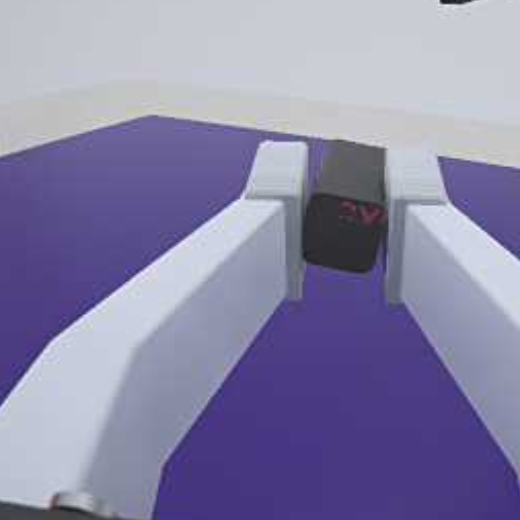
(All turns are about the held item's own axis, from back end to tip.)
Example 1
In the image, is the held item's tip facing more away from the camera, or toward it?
Away

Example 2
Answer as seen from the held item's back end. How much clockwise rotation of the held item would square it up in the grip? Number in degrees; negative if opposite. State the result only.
-10
